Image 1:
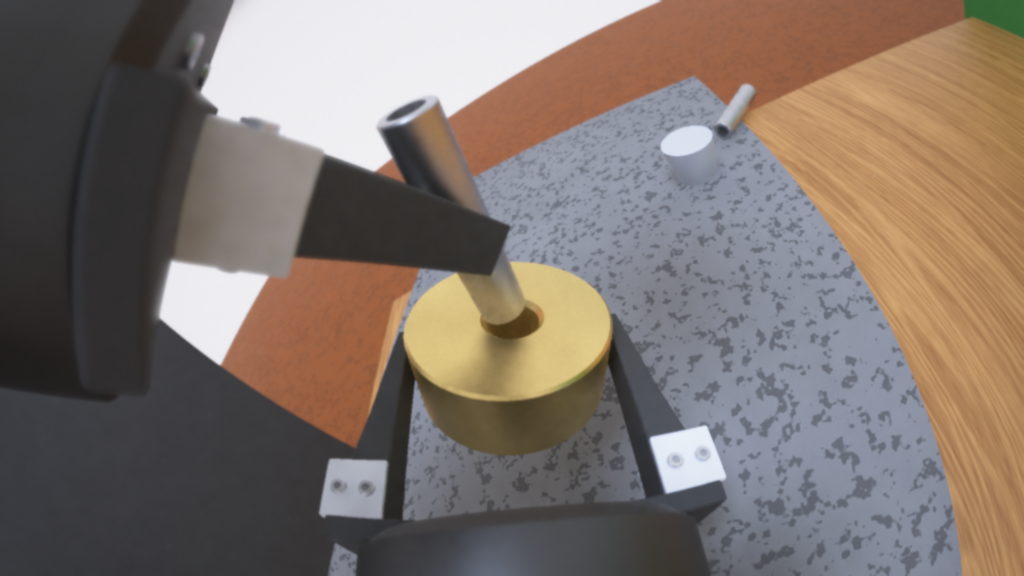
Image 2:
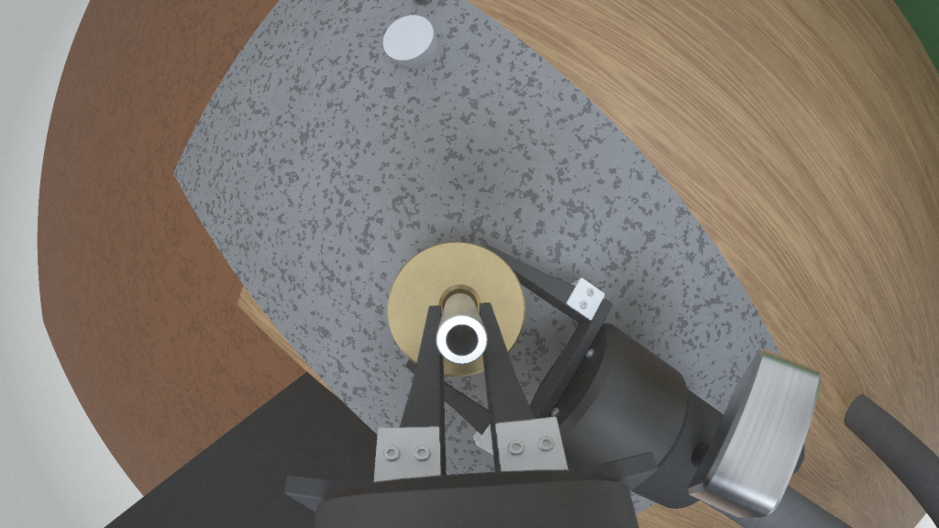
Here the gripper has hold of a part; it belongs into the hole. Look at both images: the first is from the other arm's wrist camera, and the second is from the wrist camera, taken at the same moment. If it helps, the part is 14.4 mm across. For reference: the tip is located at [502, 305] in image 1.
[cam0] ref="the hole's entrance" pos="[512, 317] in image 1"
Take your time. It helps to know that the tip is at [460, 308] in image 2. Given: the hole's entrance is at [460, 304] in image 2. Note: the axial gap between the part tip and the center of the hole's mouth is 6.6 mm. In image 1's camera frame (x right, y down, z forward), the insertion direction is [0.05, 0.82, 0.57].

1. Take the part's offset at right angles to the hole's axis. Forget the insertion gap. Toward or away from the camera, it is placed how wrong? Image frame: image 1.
Too much toward the camera

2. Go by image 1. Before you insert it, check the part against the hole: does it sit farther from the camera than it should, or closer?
Closer

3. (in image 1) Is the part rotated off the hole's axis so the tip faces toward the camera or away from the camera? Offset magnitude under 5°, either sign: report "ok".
away

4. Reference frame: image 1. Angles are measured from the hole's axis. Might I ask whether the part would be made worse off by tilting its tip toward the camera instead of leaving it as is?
No

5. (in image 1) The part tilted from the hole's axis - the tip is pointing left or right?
right

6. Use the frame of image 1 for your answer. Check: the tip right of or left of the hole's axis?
left
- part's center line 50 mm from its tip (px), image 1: [433, 165]
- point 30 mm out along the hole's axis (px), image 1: [506, 232]
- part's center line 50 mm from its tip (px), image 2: [461, 330]
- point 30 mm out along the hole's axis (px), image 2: [460, 290]
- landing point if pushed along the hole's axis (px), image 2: [460, 311]
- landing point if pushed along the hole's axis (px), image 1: [504, 321]
